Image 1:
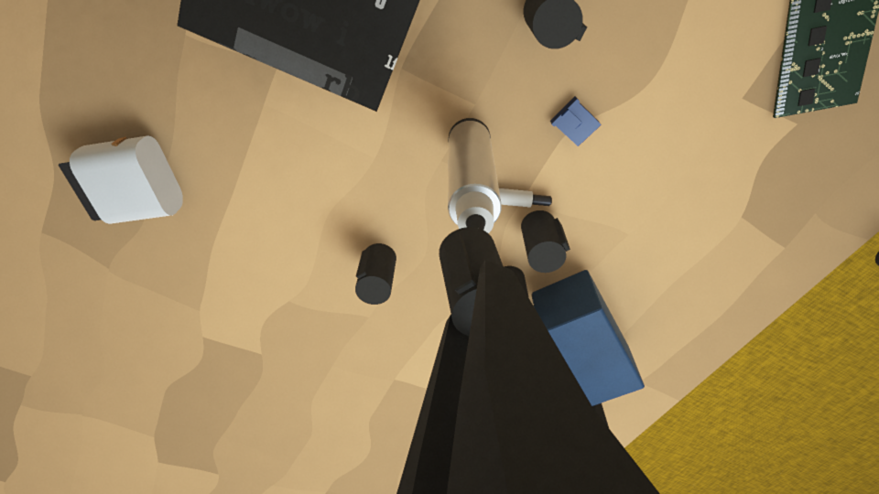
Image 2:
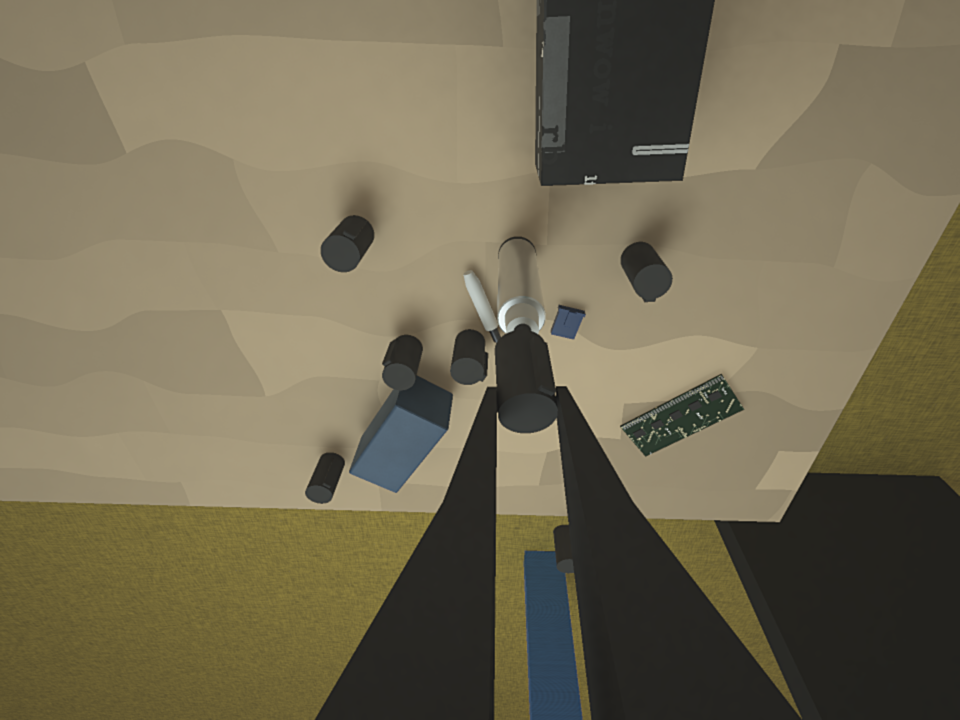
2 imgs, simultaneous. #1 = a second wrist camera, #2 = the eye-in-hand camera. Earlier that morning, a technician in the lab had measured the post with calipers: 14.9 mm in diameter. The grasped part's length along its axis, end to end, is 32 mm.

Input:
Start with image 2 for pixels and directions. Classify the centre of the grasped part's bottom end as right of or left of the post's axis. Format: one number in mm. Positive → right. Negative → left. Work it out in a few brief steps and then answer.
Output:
Leading end at (520, 349), post at (523, 340)
Gap along the axis ≈ 11.5 mm
Pushed straight on, it lands at (519, 333)
Its miss has a component of 3.3 px left
Scale that way ≈ 2.52 px/mm
Offset = 3.3 / 2.52 = 1.3 mm
=> -1.3
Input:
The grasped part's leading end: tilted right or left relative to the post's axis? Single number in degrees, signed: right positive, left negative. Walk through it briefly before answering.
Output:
Leading end at (520, 349)
30 mm back along its center line: (527, 409)
If it were straight, that would be at (523, 400)
The difference has a component of 3.4 px right
At about 3.1 px/mm, that's 3.4 / 3.1 = 1.1 mm
Its rear end leans asin(1.1 / 30) = 2° that way, so its leading end points left
=> -2
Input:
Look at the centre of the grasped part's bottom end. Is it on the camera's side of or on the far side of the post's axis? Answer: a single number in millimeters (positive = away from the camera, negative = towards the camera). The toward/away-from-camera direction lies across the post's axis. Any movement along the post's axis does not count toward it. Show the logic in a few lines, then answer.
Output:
Image 2: leading end at (520, 349), post at (523, 340)
Image 1: leading end at (466, 250), post at (476, 233)
Let g be the gap along the axis, d the offset away from image 2's camera, and s the offset to the right in image 2
s ≈ -1.3 mm
In image 2 it looks 3.2 mm out along the axis: 0.53 g + 0.85 d + 0.01 s = 3.2
In image 1 it looks -3.7 mm across the axis (right is positive): 0.89 d + 0.46 s = -3.7
Solving: g = 11.7 mm, d = -3.5 mm
=> -3.5
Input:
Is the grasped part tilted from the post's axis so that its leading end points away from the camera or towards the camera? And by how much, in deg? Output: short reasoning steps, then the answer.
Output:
If it were straight, the grasped part would be seen about 33° from end-on
It's seen about 41° from end-on
Its rear end leans 41 - 33 = 8° away from the camera, so its leading end points towards the camera
=> 8 degrees towards
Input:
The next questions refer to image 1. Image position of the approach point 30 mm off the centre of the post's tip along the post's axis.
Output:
(480, 284)
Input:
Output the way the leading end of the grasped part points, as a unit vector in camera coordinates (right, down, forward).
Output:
[-0.12, -0.56, 0.82]
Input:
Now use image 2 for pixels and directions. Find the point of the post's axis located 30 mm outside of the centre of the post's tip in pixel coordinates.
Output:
(526, 386)
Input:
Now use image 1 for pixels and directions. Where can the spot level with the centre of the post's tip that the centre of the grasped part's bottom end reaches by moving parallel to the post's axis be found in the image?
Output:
(466, 232)
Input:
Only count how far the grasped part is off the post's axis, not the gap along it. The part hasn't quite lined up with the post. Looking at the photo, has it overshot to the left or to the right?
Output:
It has overshot to the left.
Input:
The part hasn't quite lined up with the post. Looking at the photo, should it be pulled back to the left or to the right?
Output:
It should be pulled back to the right.
